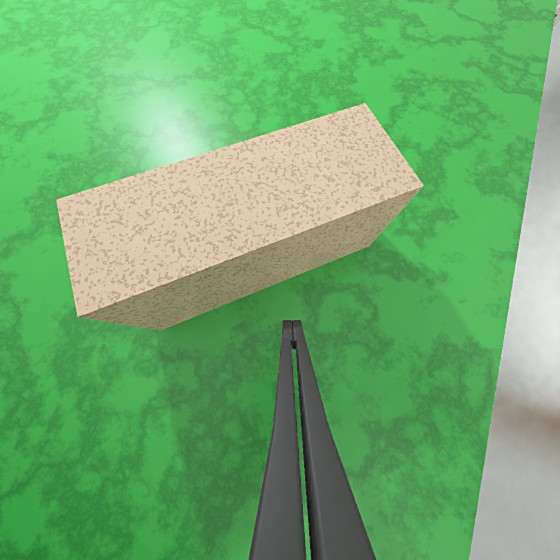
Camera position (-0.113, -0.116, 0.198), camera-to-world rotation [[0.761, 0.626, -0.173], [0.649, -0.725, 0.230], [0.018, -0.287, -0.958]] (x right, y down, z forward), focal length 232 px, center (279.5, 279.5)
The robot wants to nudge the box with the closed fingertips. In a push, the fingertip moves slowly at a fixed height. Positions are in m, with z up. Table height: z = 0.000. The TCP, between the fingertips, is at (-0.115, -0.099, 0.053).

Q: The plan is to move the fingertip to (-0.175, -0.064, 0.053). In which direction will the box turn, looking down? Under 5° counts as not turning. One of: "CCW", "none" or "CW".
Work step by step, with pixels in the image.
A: The push goes from (291, 324) to (256, 229).
In the image, it goes mostly up.
The center of mass is at (252, 228). Projected to the push's height, it's at (250, 220).
The push's line passes through the center of mass.
Pushing up, through the center of mass, slides it with almost no turn.
Answer: none

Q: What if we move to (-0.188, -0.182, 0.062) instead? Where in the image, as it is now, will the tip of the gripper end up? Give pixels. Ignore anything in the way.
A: (95, 351)

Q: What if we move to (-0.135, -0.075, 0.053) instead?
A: (290, 276)
